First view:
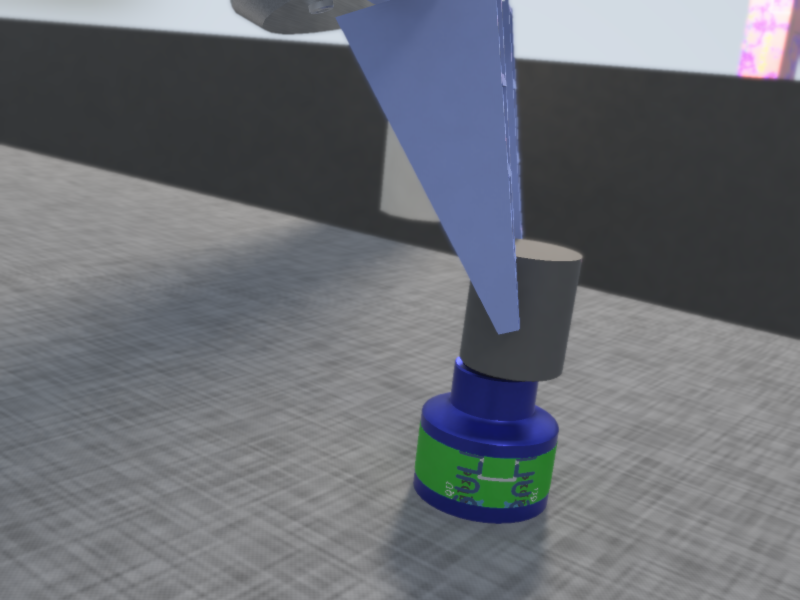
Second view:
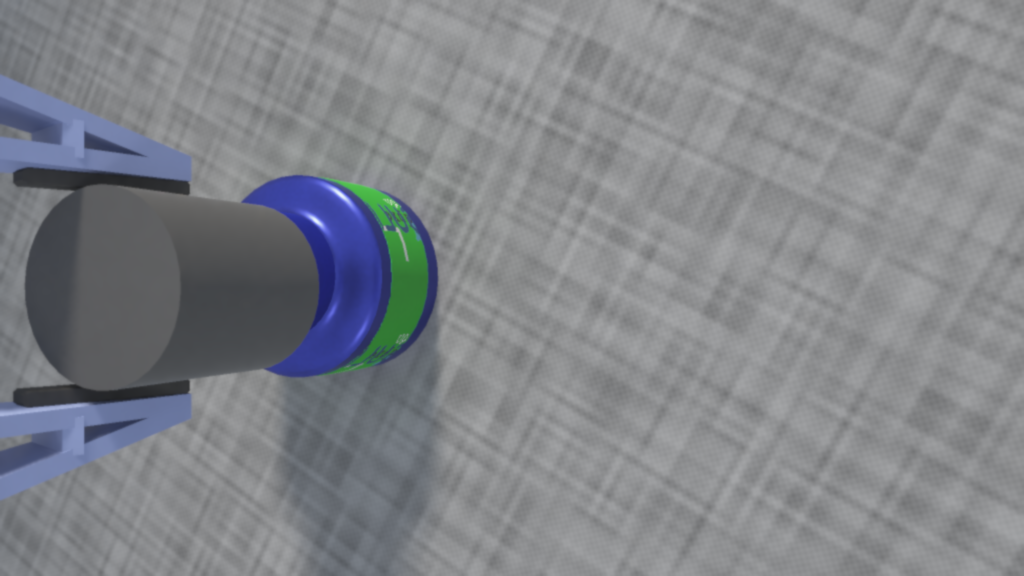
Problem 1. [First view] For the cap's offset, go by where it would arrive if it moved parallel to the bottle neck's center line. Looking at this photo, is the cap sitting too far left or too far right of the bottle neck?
It's sitting too far right.
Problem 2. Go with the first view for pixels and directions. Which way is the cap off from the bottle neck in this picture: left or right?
right
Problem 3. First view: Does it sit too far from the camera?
No.
